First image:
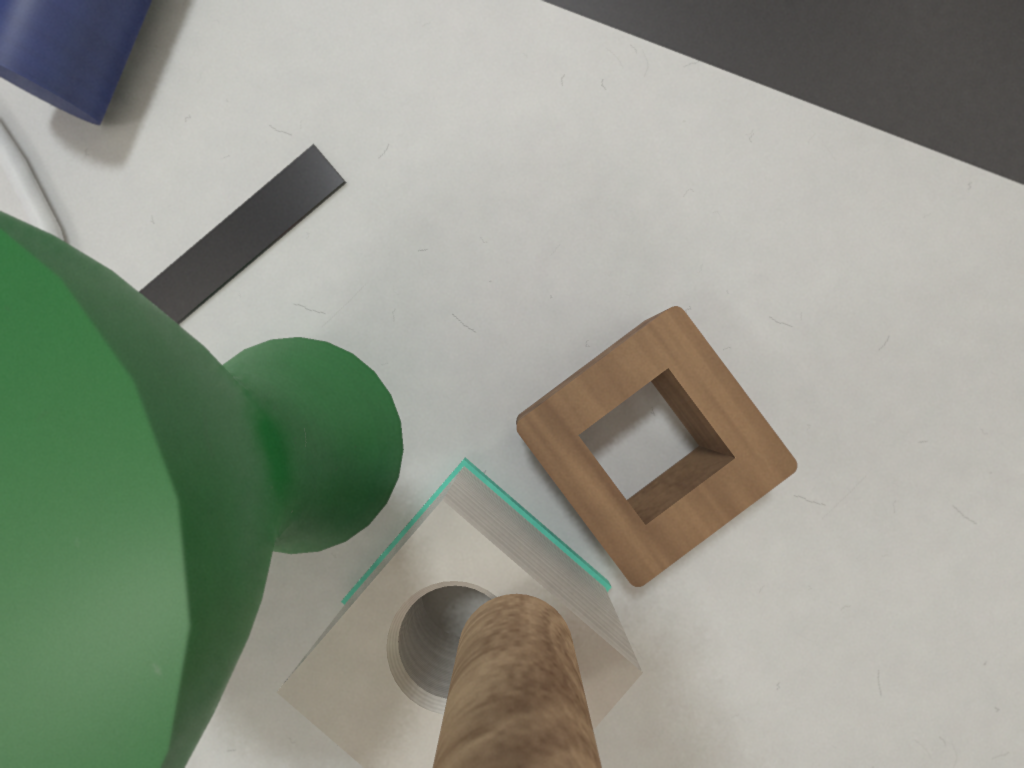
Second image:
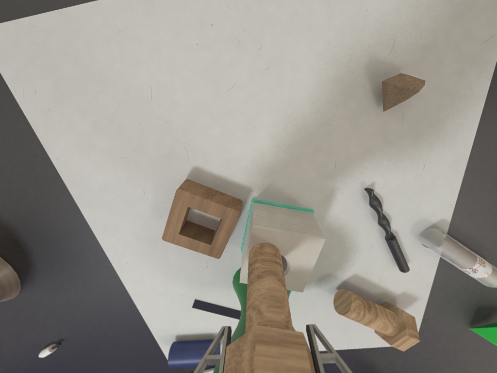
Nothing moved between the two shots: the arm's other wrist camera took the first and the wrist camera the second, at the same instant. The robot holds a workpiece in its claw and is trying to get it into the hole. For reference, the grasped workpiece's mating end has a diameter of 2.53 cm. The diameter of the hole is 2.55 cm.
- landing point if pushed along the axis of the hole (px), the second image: x=264, y=255
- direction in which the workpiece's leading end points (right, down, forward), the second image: [0.02, -0.40, 0.92]
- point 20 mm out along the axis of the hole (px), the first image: x=435, y=723
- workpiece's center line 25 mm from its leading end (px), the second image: x=266, y=282
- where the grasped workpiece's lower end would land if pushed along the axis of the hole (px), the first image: x=515, y=650
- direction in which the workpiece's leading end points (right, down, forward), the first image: [-0.01, 0.00, 1.00]
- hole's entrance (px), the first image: x=453, y=648
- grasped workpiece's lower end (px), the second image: x=264, y=255
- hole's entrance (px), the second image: x=272, y=267
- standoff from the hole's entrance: 0.2 mm
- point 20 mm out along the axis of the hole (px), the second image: x=274, y=288
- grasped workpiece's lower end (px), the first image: x=515, y=651

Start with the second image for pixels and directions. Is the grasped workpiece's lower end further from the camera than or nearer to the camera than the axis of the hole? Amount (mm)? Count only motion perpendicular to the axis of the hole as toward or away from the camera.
nearer, 12.7 mm

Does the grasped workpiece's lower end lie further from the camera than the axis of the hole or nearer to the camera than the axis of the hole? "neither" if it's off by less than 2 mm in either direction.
nearer

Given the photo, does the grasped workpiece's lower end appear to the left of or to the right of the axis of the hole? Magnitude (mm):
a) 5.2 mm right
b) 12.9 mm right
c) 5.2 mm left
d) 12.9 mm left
c
